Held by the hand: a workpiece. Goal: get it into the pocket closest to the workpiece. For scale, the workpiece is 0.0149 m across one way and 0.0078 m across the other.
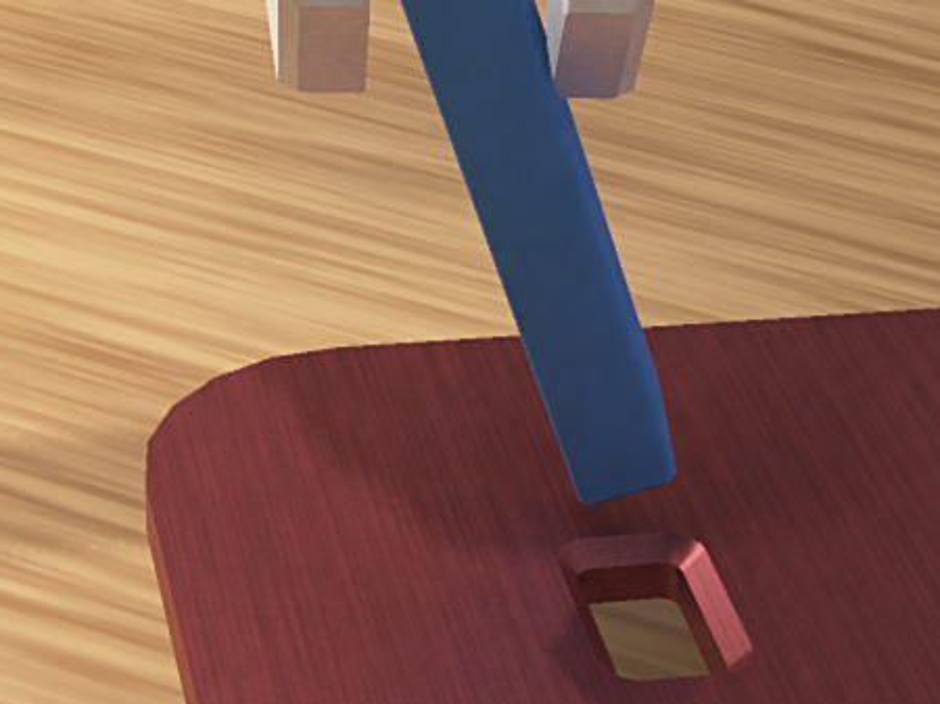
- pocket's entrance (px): (653, 603)
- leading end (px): (622, 447)
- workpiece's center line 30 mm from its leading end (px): (510, 119)
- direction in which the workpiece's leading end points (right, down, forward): [0.28, 0.70, 0.65]
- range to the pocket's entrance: 22.6 cm
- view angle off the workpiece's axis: 55°
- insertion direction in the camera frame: [-0.06, 0.78, 0.62]
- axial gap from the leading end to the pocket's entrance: 4.8 mm
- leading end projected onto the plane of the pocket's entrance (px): (617, 498)
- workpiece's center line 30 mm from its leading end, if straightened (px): (652, 89)

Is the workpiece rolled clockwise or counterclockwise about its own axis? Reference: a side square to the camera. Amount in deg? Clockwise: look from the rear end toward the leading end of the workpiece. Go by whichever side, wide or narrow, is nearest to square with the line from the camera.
clockwise, 5°

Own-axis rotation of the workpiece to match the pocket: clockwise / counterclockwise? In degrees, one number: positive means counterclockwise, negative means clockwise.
9

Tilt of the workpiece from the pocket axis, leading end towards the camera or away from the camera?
away

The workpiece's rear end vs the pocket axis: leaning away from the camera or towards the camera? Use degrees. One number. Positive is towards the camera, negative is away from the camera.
6

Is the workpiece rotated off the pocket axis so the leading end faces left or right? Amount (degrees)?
right, 19°

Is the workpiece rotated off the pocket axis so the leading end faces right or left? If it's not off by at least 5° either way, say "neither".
right

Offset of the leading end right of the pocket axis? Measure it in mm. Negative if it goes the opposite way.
-3.4

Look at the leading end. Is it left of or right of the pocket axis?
left

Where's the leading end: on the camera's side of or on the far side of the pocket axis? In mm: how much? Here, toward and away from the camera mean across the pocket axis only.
far side, 14.2 mm

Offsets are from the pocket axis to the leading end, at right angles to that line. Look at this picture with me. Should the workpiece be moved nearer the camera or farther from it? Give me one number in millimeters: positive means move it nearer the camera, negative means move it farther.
+14.2 mm
